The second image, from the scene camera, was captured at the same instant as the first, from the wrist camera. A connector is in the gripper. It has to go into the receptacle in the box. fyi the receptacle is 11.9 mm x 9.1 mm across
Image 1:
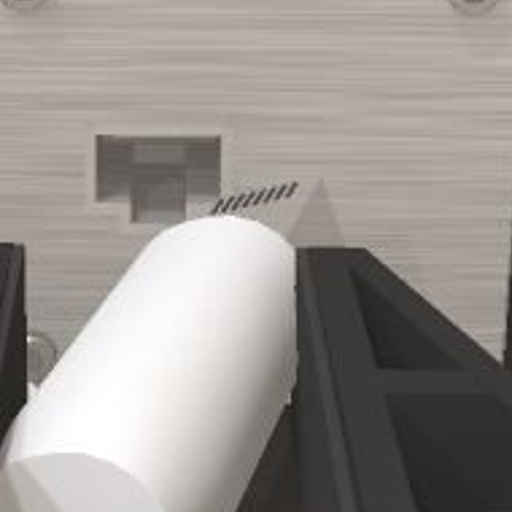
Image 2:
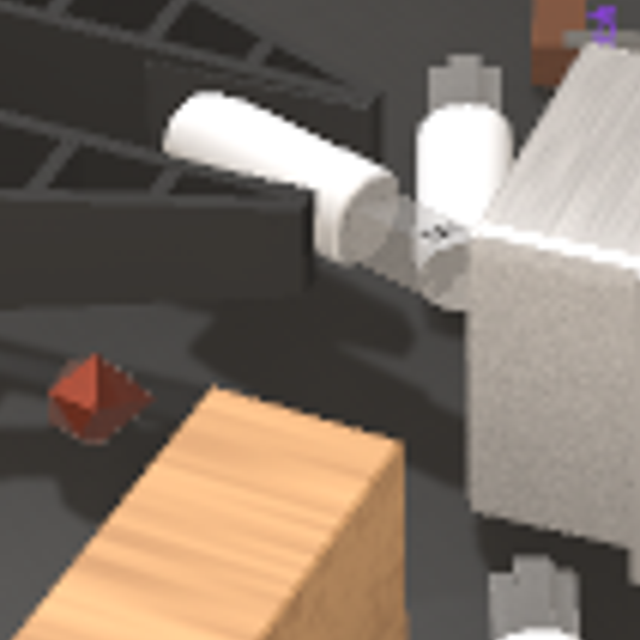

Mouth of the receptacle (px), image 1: [158, 169]
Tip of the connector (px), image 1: [272, 223]
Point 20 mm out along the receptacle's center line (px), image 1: [157, 264]
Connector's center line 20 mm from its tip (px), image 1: [210, 326]
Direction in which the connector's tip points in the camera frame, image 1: [0.33, -0.25, 0.91]
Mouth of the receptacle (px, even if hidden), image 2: [551, 235]
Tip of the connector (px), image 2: [448, 259]
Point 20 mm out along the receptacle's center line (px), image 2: [422, 207]
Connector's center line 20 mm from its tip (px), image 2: [342, 206]
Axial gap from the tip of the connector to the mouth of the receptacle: 12.0 mm
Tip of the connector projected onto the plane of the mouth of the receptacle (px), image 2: [527, 276]
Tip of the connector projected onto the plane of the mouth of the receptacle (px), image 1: [264, 168]

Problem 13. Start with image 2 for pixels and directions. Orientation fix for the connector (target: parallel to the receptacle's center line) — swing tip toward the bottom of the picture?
No

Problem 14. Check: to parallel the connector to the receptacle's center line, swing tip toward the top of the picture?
Yes

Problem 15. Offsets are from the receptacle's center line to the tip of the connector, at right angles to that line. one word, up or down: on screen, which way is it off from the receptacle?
down

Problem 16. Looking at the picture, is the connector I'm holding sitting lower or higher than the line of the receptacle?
lower

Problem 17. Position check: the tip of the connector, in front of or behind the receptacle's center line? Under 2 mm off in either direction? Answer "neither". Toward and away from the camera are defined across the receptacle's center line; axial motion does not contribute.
In front

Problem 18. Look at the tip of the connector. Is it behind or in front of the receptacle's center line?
In front

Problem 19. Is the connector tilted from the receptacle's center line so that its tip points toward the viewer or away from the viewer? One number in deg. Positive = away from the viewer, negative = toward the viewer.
-13

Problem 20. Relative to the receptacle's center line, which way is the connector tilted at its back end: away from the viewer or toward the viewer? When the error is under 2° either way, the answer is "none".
Away

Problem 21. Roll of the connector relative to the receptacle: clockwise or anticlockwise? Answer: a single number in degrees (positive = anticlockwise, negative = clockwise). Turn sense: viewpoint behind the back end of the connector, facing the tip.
21

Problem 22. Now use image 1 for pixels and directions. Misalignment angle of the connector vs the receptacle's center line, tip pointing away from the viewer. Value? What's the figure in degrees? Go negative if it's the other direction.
2

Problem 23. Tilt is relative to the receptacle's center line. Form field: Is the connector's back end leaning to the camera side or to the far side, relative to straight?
The back end leans 2° to the camera side.
